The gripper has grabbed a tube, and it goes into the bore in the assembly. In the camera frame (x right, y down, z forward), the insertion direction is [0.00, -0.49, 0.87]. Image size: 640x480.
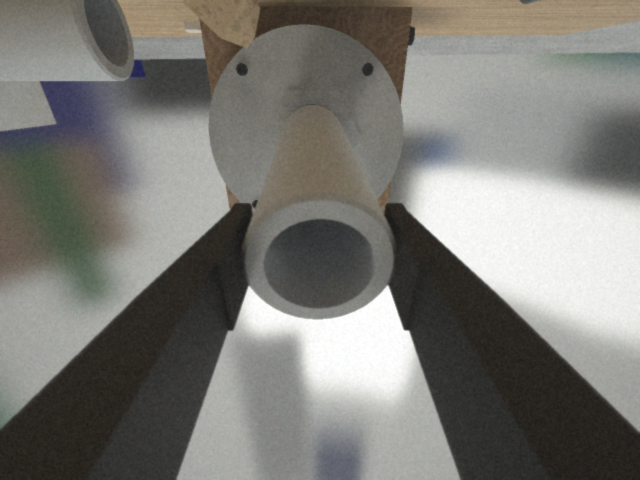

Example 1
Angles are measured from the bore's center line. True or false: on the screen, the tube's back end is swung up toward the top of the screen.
False
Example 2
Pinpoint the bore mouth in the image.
[313, 137]
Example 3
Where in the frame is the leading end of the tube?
[312, 138]
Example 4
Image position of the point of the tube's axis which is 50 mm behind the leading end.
[314, 161]
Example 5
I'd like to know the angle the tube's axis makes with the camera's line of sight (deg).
13°
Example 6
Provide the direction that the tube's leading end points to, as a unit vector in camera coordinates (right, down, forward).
[-0.03, -0.55, 0.84]
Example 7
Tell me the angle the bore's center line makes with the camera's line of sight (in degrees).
9°
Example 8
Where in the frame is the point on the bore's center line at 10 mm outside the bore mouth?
[312, 139]
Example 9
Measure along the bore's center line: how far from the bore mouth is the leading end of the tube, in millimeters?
Unclear when looking along the axis: about 2 to 23 mm. A side view would help.
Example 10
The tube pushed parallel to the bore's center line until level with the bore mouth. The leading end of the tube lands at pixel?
[313, 137]
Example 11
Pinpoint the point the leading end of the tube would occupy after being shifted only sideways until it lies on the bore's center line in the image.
[313, 138]
